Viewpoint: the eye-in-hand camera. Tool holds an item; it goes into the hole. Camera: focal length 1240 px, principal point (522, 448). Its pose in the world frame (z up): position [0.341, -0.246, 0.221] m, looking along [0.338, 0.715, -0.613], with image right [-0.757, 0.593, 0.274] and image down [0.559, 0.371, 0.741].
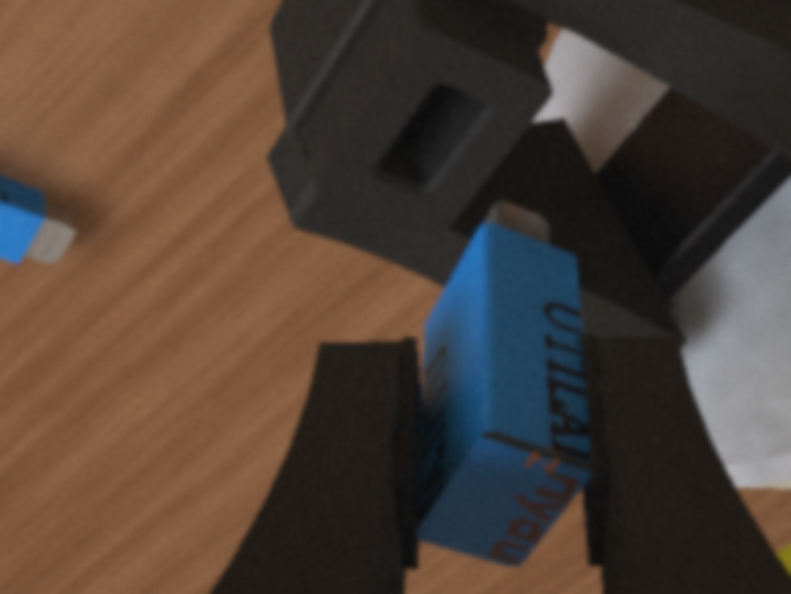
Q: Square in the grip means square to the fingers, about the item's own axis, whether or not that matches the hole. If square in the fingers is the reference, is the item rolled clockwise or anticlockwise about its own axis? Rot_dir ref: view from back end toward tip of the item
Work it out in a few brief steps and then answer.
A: Across its tip, its midline runs from (476, 235) to (518, 252)
Square in the fingers, that would run from (474, 244) to (521, 243)
So it's rolled about 26° clockwise
Answer: clockwise
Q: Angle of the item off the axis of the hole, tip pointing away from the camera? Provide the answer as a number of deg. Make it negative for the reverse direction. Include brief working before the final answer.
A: Tip at (497, 244)
20 mm back along its center line: (500, 406)
If it were straight, that would be at (552, 426)
The difference has a component of 27.5 px nearer to the camera
At about 7.79 px/mm, that's 27.5 / 7.79 = 3.5 mm
Its back end leans asin(3.5 / 20) = 10° that way, so its tip points further from the camera
Answer: 10
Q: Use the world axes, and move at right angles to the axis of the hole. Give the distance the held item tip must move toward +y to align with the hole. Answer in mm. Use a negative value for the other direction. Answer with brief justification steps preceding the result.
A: Move to the right ≈ -3.0 mm, along [-0.89, 0.46, 0.07]
Move further from the camera ≈ -4.4 mm, along [0.46, 0.89, -0.06]
y: -3.0 × 0.46 + -4.4 × 0.89 = -5.3 mm
Answer: -5.3
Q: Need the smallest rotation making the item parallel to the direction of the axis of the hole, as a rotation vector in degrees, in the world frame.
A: [-13, -4, 1]
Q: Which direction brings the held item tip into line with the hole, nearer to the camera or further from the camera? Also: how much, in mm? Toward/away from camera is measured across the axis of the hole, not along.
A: nearer, 4.4 mm
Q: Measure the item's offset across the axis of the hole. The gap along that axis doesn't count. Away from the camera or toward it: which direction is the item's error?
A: Away from the camera.
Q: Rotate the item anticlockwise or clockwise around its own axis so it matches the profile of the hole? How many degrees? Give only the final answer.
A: clockwise, 8°
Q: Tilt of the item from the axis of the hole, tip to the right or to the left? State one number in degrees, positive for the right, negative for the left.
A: 9
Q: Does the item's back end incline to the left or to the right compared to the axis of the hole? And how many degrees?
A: left, 9°
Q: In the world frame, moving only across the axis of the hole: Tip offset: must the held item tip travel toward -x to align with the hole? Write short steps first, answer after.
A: Move to the right ≈ -3.0 mm, along [-0.89, 0.46, 0.07]
Move further from the camera ≈ -4.4 mm, along [0.46, 0.89, -0.06]
x: -3.0 × -0.89 + -4.4 × 0.46 = 0.6 mm
Answer: no
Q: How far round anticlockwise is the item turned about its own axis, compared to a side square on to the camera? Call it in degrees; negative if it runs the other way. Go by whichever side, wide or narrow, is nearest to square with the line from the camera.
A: -27
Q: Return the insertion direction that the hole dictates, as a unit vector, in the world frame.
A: [-0.09, -0.02, -1.00]
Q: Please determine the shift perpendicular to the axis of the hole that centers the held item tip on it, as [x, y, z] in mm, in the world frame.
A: [0.6, -5.3, 0.0]
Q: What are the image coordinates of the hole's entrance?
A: (432, 141)
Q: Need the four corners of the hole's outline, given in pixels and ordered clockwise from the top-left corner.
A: (438, 85), (489, 108), (426, 192), (376, 173)
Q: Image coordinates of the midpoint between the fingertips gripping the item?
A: (499, 381)
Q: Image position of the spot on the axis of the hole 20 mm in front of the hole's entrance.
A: (477, 308)
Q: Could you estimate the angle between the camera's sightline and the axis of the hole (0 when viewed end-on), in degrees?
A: 41°
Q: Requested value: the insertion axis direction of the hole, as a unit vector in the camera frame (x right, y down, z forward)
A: [-0.22, -0.79, 0.57]
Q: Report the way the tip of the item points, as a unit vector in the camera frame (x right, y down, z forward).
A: [-0.03, -0.72, 0.70]
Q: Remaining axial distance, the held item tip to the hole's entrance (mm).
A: 9.7 mm
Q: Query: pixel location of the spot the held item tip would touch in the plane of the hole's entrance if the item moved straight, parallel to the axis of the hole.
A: (475, 168)
